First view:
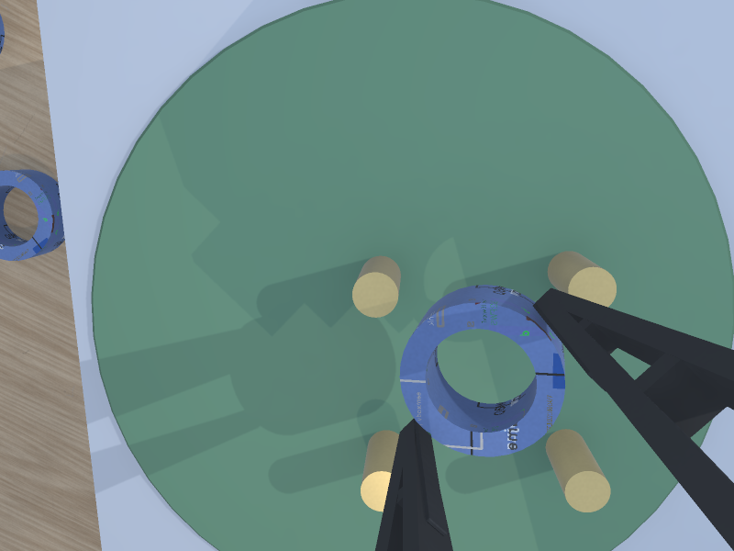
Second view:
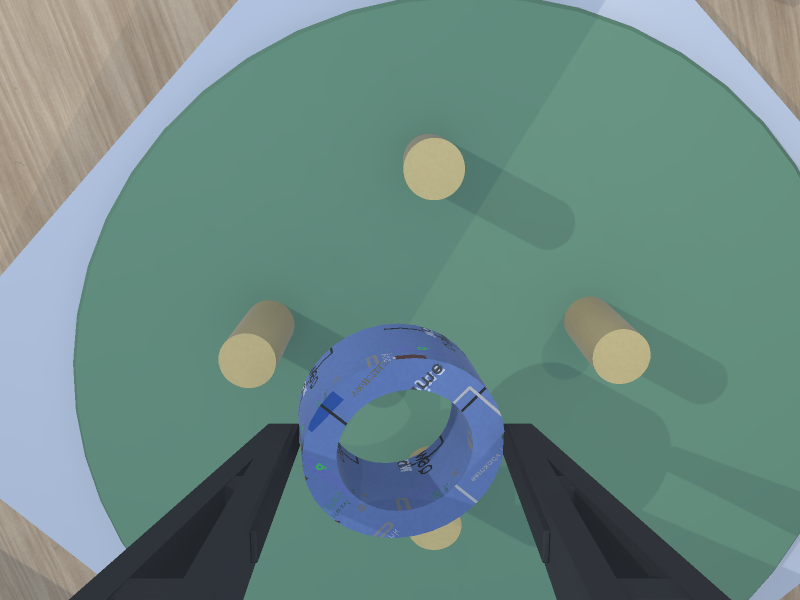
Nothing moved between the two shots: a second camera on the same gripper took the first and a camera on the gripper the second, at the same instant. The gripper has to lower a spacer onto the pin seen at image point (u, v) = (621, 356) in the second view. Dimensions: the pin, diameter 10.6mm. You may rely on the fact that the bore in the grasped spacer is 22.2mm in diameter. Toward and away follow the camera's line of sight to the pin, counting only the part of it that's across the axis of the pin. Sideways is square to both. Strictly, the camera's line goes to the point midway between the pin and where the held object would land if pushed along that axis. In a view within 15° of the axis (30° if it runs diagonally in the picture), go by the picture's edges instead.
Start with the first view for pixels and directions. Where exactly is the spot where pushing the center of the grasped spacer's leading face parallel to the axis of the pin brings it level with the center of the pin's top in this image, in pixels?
[484, 349]

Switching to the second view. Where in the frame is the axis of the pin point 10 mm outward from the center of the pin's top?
[638, 375]

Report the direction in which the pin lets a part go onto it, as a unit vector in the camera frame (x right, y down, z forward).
[0.00, -0.25, 0.97]

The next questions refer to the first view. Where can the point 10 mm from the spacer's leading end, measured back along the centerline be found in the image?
[482, 373]

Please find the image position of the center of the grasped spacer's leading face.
[486, 356]

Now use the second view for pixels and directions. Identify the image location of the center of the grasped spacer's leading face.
[390, 408]

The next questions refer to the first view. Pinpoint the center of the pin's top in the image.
[382, 491]

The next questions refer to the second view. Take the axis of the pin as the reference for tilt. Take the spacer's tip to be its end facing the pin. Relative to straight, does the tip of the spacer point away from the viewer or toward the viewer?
toward

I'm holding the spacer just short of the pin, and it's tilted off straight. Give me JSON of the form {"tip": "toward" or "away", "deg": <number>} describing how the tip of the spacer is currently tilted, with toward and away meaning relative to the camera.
{"tip": "toward", "deg": 9.2}

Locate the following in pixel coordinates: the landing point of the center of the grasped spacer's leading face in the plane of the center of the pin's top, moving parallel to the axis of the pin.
[391, 397]

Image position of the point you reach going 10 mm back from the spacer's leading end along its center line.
[400, 437]

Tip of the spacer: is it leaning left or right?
Left.

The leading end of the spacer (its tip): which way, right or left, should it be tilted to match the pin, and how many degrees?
Right, 7.1°

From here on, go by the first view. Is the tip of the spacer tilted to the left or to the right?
The tip is tilted to the right.

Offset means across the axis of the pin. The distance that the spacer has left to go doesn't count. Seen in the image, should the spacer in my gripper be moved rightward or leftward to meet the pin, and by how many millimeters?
Leftward, 26 mm

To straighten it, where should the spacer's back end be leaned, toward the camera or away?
It should be leaned toward the camera.
